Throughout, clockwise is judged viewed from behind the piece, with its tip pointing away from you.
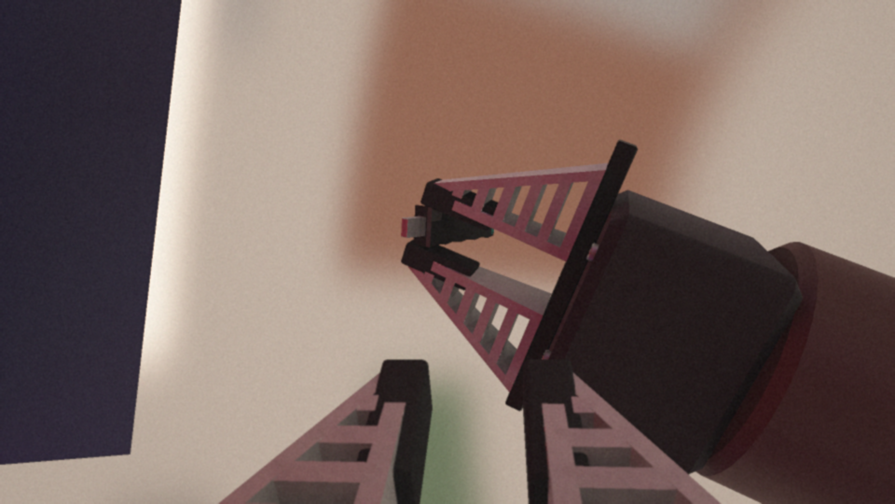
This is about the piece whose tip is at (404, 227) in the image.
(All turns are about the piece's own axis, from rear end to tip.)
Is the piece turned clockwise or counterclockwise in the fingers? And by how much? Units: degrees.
clockwise, 17 degrees
